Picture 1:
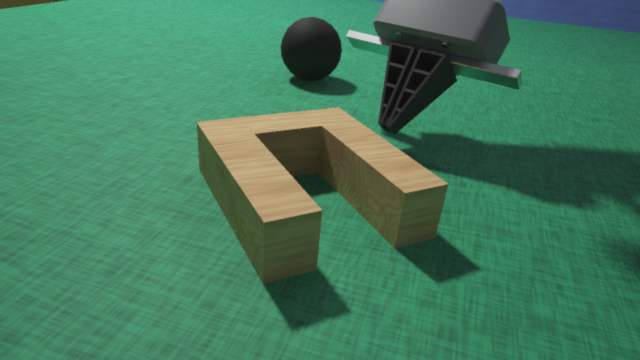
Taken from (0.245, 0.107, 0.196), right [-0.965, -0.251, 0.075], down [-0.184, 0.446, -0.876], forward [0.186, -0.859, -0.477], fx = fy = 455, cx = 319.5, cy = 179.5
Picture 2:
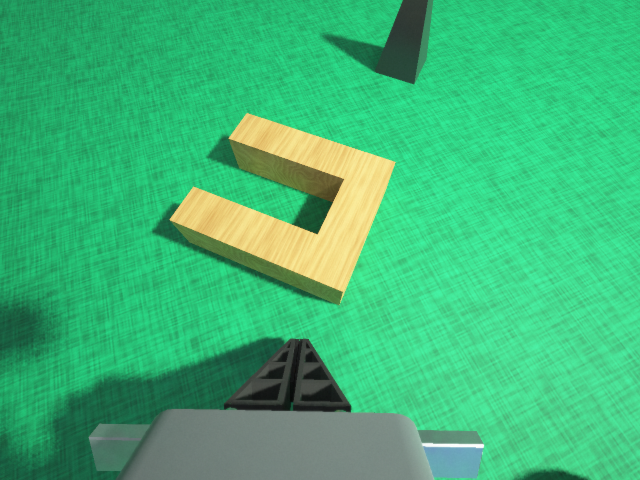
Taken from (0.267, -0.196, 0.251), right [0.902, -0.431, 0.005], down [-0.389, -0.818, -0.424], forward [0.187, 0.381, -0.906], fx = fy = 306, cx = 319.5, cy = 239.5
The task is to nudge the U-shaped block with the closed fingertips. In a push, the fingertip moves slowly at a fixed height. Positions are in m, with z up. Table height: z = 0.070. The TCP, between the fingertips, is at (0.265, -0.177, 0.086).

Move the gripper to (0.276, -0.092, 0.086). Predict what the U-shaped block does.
It slides, and turns clockwise by about 20° (seen from above).
